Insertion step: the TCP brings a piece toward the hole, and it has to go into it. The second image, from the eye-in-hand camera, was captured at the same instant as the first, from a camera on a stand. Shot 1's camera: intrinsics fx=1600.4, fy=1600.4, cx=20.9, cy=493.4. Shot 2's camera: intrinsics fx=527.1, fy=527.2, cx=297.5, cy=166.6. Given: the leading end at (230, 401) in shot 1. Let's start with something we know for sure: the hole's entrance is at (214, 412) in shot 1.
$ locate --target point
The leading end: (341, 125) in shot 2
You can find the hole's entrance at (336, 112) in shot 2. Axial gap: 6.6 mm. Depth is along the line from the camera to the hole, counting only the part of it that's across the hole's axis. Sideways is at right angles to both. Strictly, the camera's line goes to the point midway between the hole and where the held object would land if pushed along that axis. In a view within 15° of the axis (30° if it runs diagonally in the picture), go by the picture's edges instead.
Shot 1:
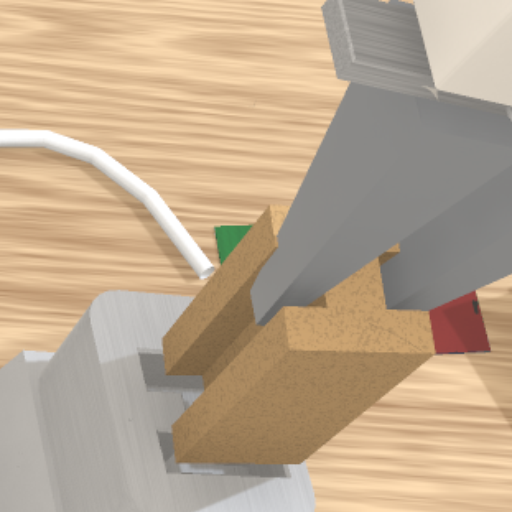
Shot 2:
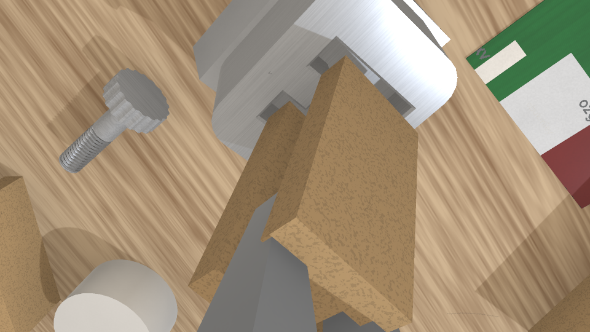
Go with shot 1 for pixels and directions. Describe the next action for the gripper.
Tilt the piece's tail end 14° to the far side, pivoting on its leading end. Roll it 2° counterclockwise, as seen from its tail end. Move the piece 1 mm left and 1 mm to the near side. Then slide it straight in.
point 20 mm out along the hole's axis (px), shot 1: (248, 376)
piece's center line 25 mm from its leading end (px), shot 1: (264, 367)
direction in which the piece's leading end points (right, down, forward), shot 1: [-0.24, 0.31, 0.92]
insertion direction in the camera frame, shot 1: [-0.38, 0.47, 0.80]
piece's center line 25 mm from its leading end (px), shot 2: (331, 166)
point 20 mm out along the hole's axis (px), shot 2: (342, 142)
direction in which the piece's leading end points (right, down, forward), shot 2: [0.20, -0.58, 0.79]
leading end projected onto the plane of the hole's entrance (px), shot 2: (339, 115)
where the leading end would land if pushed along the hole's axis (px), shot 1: (219, 413)
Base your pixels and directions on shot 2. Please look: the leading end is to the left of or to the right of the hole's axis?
right
